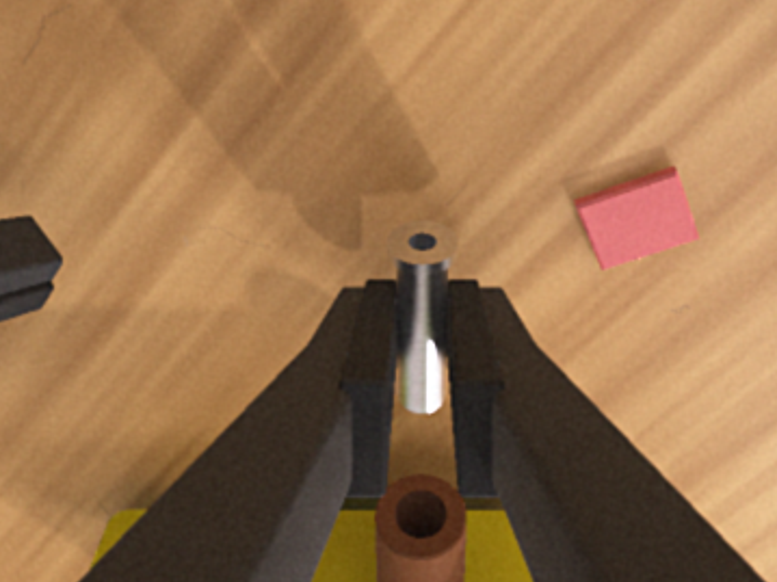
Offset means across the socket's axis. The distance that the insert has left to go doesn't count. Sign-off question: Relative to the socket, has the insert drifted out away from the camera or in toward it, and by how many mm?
Out away from the camera, 3.1 mm
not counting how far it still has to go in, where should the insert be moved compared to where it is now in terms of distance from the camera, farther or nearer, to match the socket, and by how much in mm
nearer, 3.1 mm
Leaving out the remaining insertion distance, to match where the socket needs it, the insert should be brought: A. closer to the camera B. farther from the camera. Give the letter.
A
